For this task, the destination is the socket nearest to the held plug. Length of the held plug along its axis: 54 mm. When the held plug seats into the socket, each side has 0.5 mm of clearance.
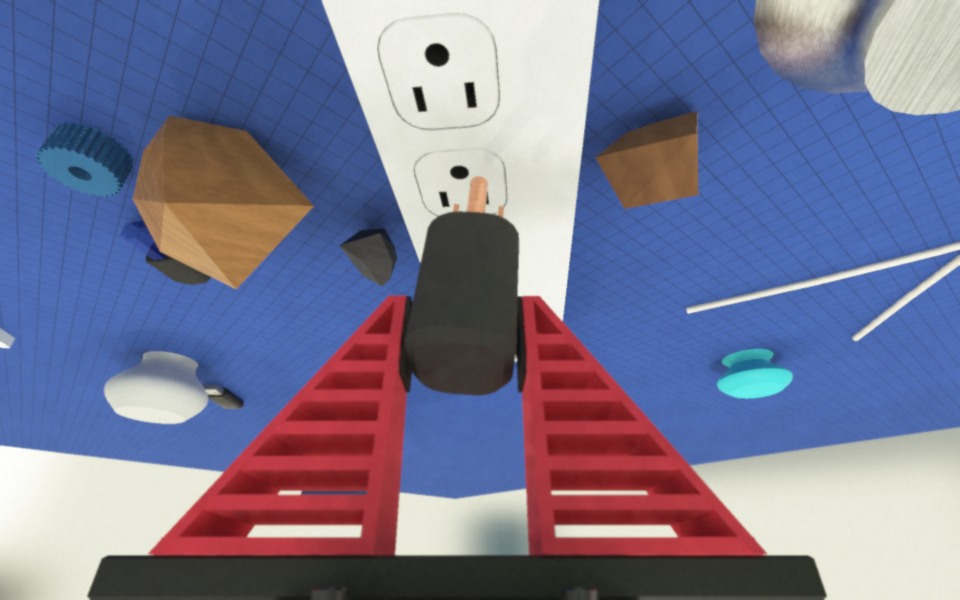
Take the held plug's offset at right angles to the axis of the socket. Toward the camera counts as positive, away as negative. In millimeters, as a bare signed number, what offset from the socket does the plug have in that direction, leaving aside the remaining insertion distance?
7
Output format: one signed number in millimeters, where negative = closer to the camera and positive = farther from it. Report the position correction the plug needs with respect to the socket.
7
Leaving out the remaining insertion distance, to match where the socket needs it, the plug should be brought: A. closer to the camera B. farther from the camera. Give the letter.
B
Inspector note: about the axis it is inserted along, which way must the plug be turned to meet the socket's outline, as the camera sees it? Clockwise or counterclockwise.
counterclockwise
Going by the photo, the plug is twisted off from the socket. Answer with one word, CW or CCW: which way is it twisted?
CW
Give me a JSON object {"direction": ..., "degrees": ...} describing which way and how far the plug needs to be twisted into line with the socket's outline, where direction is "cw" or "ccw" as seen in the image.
{"direction": "ccw", "degrees": 6}
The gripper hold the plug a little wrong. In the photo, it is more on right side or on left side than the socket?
Right side
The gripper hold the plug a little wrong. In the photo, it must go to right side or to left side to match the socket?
Left side
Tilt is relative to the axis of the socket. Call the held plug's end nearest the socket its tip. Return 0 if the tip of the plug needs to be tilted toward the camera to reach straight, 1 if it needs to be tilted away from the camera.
0
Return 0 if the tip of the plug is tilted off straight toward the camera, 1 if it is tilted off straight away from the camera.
1
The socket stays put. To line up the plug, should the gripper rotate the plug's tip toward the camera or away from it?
Rotate the tip 6° toward the camera.
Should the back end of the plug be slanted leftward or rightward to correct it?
It should be slanted rightward.
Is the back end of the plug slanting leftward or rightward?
It slants leftward.
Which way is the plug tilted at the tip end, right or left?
Right
